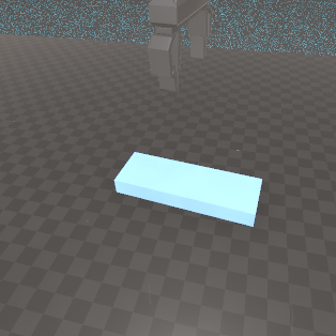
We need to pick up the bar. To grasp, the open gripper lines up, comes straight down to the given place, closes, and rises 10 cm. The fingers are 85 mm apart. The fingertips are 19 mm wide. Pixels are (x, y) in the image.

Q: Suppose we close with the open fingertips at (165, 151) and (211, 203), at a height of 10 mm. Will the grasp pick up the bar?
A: No.
